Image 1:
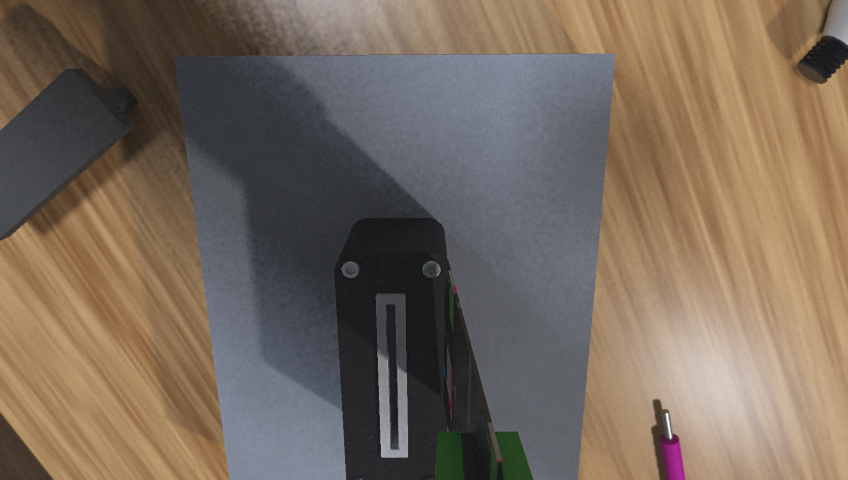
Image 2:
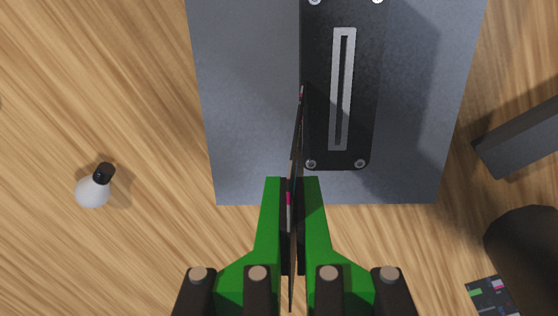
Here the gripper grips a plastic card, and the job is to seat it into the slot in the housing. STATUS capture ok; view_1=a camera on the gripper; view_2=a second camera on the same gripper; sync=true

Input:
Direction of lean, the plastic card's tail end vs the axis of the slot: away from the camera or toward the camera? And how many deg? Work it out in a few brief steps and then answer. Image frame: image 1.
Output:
If it were straight, the plastic card would be seen about 27° from end-on
It's seen about 32° from end-on
Its tail end leans 32 - 27 = 5° away from the camera, so its tip points toward the camera
Answer: away, 5 deg
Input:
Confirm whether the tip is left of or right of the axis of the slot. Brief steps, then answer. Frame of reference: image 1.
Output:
Tip at (445, 334), slot at (392, 380)
Gap along the axis ≈ 2.4 mm
Pushed straight in, it lands at (445, 330)
Its miss has a component of 51.0 px right
Scale that way ≈ 2.98 px/mm
Offset = 51.0 / 2.98 = 17.1 mm
Answer: right
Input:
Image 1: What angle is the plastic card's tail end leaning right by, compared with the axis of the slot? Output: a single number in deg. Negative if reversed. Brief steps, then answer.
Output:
Tip at (445, 334)
30 mm back along its center line: (457, 391)
If it were straight, that would be at (448, 383)
The difference has a component of 9.1 px right
At about 3.59 px/mm, that's 9.1 / 3.59 = 2.5 mm
Its tail end leans asin(2.5 / 30) = 5° that way, so its tip points left
Answer: +5
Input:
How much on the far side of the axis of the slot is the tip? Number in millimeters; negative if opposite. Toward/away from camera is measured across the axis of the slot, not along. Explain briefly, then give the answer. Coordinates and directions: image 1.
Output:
Image 1: tip at (445, 334), slot at (392, 380)
Image 2: tip at (303, 131), slot at (340, 95)
Let g be the gap along the axis, d the offset away from image 1's camera, and s the offset to the right in image 1
s ≈ 17.1 mm
In image 1 it looks -16.3 mm out along the axis: 0.52 g + 0.85 d - 0.07 s = -16.3
In image 2 it looks 12.4 mm out along the axis: 0.44 g - 0.85 d - 0.29 s = 12.4
Solving: g = 2.4 mm, d = -19.2 mm
Answer: -19.2
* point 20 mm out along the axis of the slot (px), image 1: (388, 415)
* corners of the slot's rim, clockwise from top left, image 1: (386, 304), (395, 304), (398, 449), (390, 449)
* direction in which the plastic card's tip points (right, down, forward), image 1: [-0.07, -0.38, 0.92]
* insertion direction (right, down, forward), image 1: [0.01, -0.31, 0.95]
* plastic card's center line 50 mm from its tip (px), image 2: (296, 188)
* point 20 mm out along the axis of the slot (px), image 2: (345, 114)
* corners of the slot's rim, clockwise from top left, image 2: (341, 35), (348, 35), (340, 144), (334, 145)
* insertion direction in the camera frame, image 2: [0.02, -0.56, 0.83]
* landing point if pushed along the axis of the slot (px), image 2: (302, 129)
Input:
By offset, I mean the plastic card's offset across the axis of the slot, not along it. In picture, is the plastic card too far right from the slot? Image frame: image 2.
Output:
No
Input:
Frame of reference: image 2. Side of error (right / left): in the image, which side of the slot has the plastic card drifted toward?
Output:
Left
